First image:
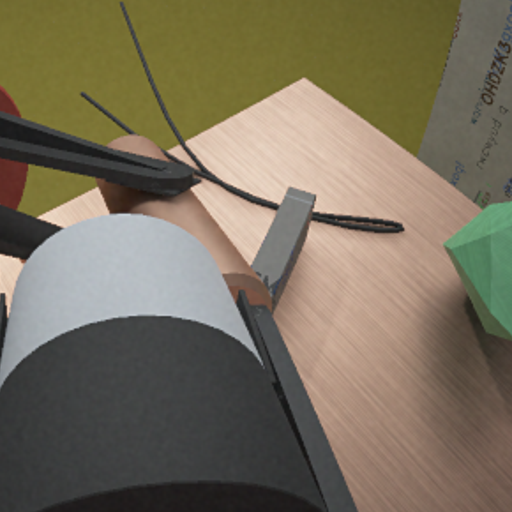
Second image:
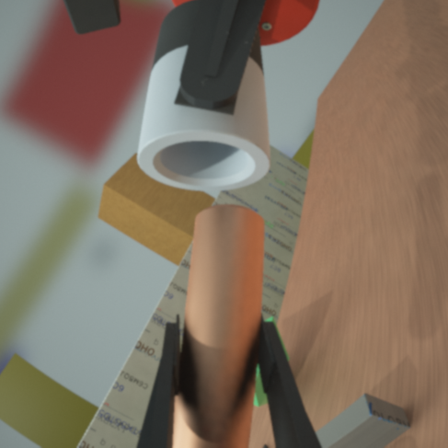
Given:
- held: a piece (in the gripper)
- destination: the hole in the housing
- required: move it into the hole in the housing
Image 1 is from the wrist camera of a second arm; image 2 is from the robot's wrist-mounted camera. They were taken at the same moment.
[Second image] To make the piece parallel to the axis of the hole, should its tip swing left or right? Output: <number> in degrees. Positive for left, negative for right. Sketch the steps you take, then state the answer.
Tip at [230, 217]
50 mm back along its center line: [219, 358]
If it were straight, that would be at [225, 356]
The difference has a component of 6.6 px left
At about 2.99 px/mm, that's 6.6 / 2.99 = 2.2 mm
Its rear end leans asin(2.2 / 50) = 3° that way, so its tip points right
=> +3
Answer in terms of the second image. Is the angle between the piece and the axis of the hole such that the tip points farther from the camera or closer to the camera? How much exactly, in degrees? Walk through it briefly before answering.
Tip at [230, 217]
50 mm back along its center line: [219, 358]
If it were straight, that would be at [225, 356]
The difference has a component of 3.2 px closer to the camera
At about 0.48 px/mm, that's 3.2 / 0.48 = 6.7 mm
Its rear end leans asin(6.7 / 50) = 8° that way, so its tip points farther from the camera
=> farther, 8°
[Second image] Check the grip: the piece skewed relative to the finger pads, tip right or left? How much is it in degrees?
right, 6°
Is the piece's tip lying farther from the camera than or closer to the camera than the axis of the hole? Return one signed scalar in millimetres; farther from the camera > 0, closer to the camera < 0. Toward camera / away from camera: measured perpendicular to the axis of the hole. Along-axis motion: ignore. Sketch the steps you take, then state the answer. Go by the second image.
The second image: tip at [230, 217], hole at [203, 166]
The first image: tip at [222, 327], hole at [119, 310]
Let g be the gap along the axis, d the offset away from the second image's camera, and s the offset to the right in the second image
s ≈ 9.3 mm
In the second image it looks 17.9 mm out along the axis: 0.9 g + 0.44 d - 0.02 s = 17.9
In the first image it looks 21.4 mm across the axis (right is positive): 0.98 d - 0.21 s = 21.4
Solving: g = 8.4 mm, d = 23.8 mm
=> +23.8
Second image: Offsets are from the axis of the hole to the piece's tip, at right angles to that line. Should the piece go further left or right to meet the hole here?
left
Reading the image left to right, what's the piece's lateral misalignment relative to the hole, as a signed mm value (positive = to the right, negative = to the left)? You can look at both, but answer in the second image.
+9.3 mm
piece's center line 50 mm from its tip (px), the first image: [161, 223]
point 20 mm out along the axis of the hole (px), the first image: [112, 261]
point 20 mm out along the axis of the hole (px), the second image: [200, 230]
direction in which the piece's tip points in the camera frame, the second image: [0.10, -0.91, 0.40]
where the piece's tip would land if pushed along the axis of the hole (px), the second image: [230, 195]
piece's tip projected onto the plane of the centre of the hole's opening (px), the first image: [231, 350]
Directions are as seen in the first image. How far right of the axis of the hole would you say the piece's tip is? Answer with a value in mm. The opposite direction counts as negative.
+19.0
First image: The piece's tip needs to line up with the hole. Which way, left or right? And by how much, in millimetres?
left, 19.0 mm
